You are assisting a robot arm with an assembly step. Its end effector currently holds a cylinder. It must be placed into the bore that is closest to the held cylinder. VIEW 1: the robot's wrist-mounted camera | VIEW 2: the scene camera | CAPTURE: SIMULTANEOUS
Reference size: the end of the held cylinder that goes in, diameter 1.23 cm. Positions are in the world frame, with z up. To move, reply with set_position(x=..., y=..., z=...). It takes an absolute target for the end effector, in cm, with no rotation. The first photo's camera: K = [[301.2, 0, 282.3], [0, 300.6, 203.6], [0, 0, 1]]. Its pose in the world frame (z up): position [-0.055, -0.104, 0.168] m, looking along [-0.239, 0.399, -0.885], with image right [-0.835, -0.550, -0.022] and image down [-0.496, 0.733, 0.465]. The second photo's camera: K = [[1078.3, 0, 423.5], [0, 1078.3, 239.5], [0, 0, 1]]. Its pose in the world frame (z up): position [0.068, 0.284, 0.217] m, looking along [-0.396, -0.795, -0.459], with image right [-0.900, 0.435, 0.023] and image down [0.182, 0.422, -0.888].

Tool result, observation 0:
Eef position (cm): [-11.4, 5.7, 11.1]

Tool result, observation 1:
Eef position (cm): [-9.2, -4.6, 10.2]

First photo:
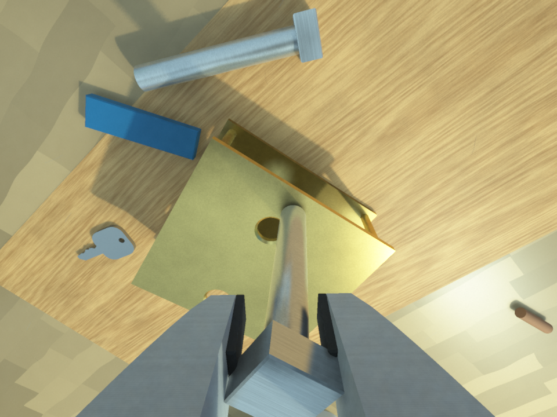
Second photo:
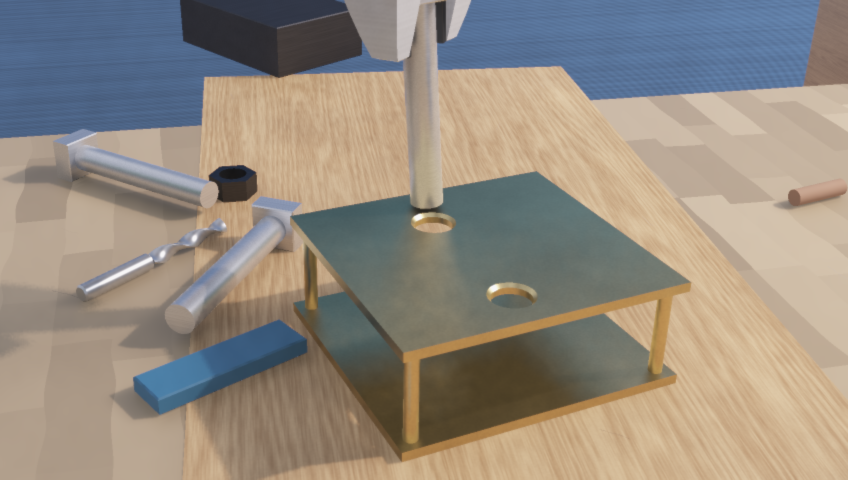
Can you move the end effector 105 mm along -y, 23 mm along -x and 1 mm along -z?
set_position(x=-11.5, y=-15.1, z=10.1)
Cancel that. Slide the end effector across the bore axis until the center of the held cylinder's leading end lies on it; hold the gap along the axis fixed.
set_position(x=-8.8, y=-3.2, z=10.2)
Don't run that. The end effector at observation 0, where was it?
[-11.4, 5.7, 11.1]
